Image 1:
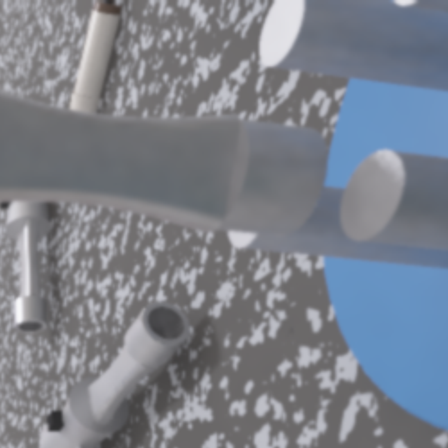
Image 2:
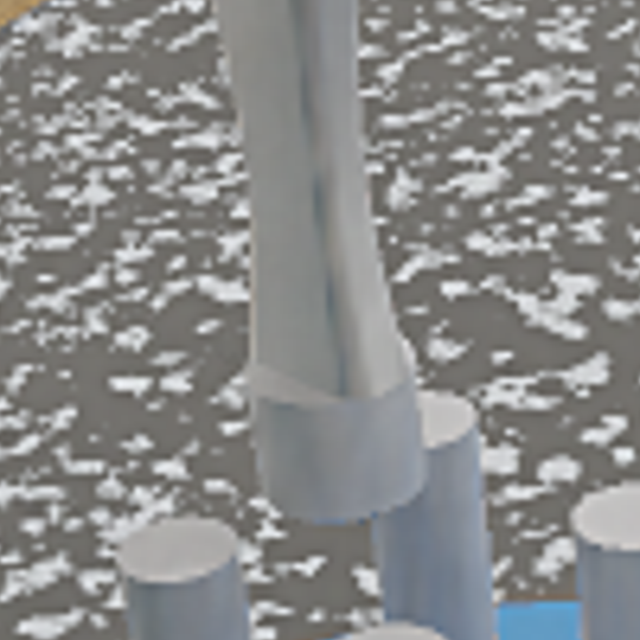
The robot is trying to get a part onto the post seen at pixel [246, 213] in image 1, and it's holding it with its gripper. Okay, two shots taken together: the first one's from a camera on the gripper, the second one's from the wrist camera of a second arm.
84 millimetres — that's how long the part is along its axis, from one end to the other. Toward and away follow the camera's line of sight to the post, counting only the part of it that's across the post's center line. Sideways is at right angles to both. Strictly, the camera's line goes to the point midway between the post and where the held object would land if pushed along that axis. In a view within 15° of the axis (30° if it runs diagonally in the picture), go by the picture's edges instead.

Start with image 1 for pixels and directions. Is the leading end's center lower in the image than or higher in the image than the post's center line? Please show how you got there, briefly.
Leading end at (294, 183), post at (246, 213)
Gap along the axis ≈ 0.2 mm
Pushed straight on, it lands at (295, 183)
Its miss has a component of 35.1 px toward the top of the picture
Scale that way ≈ 7.04 px/mm
Offset = 35.1 / 7.04 = 5.0 mm
=> higher
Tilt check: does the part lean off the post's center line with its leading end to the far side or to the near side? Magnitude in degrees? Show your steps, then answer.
If it were straight, the part would be seen about 58° from end-on
It's seen about 58° from end-on
Its back end leans 58 - 58 = 0°
=> 0°
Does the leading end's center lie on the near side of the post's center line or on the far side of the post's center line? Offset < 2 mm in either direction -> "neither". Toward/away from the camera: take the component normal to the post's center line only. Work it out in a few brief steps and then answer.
Image 1: leading end at (294, 183), post at (246, 213)
Image 2: leading end at (343, 482), post at (417, 420)
Let g be the gap along the axis, d the offset away from image 1's camera, and s the offset downward in image 1
s ≈ -5.0 mm
In image 1 it looks -5.5 mm out along the axis: 0.87 g + 0.49 d + 0.01 s = -5.5
In image 2 it looks -7.1 mm across the axis (right is positive): 0.85 d - 0.52 s = -7.1
Solving: g = 0.2 mm, d = -11.4 mm
=> near side
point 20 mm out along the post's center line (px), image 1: (130, 200)
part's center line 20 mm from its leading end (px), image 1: (166, 168)
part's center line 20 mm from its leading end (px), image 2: (318, 280)
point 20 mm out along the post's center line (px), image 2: (396, 222)
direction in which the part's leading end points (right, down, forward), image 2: [0.14, 0.84, 0.52]
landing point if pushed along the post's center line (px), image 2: (344, 483)
